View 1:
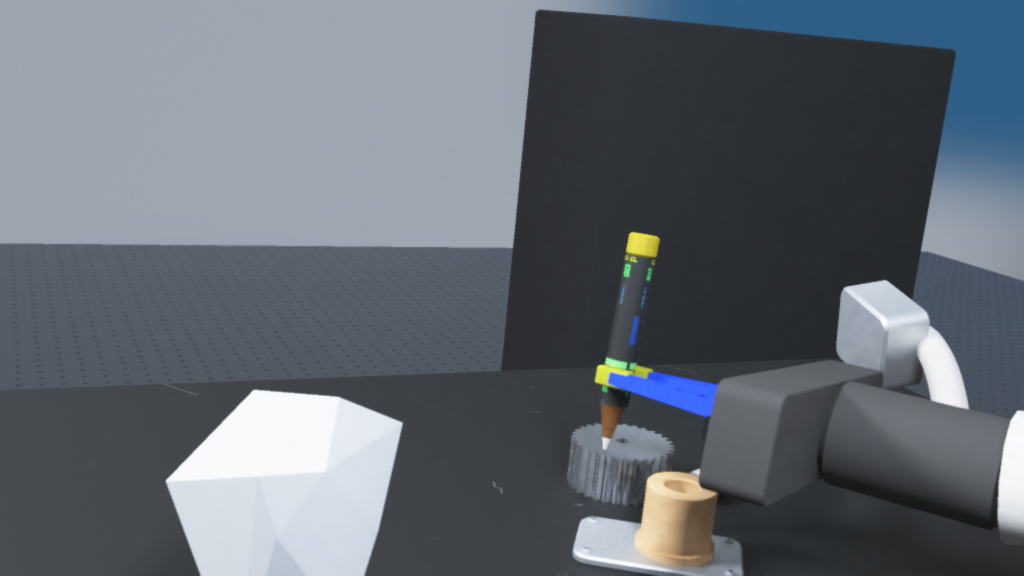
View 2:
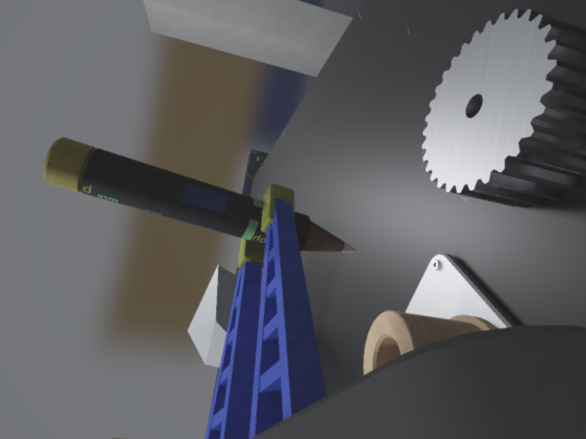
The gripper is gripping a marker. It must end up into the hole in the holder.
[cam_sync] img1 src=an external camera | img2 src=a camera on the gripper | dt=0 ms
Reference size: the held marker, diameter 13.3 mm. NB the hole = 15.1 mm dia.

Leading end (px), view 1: (604, 449)
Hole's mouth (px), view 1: (682, 485)
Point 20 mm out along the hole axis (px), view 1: (688, 440)
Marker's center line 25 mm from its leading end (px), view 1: (615, 393)
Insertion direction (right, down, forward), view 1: [-0.09, 0.97, 0.23]
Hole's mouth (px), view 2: (386, 364)
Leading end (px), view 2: (354, 250)
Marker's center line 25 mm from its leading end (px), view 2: (289, 230)
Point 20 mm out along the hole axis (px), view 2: (319, 356)
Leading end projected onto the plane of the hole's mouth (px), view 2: (368, 252)
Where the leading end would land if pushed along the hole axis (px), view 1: (603, 460)

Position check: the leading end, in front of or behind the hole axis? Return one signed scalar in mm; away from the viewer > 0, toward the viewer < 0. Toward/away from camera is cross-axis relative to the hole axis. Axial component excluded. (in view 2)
19

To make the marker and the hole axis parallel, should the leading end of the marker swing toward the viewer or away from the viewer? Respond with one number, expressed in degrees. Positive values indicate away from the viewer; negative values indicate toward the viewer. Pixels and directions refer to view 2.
-8

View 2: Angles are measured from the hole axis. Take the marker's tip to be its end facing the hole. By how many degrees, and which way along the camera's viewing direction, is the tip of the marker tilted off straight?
8° away from the camera

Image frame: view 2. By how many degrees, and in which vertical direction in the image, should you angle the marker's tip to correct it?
5° up

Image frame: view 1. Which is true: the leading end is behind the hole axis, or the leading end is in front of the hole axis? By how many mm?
15 mm behind
